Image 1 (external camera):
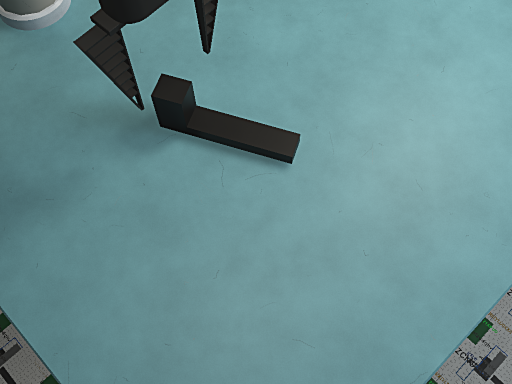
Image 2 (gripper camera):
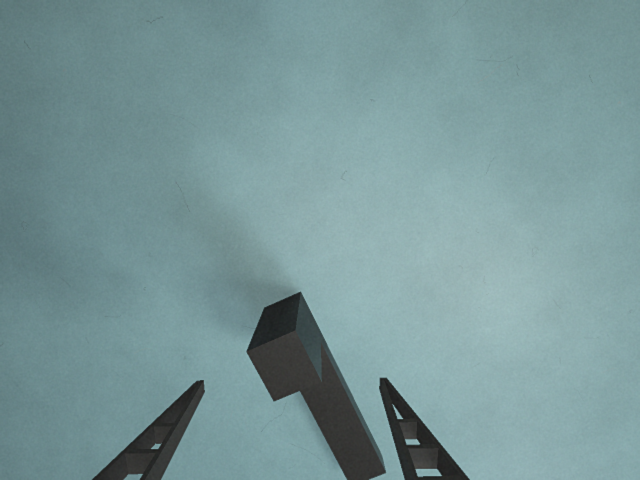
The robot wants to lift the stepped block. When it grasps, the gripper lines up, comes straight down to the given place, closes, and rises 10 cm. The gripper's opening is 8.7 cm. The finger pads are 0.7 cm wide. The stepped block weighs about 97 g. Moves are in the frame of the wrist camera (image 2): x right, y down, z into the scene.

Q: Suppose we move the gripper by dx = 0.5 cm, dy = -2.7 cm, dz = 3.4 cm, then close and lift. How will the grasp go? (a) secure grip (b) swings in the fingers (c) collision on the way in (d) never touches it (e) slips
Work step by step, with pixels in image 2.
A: Open fingertips: (232, 315) and (376, 313)
Their height above the table: 3.2 cm
Way in: clear.
The fingers overlap it by 2.6 cm from their tips.
They meet a corner or a slope.
That's too steep for friction to hold.
Answer: e
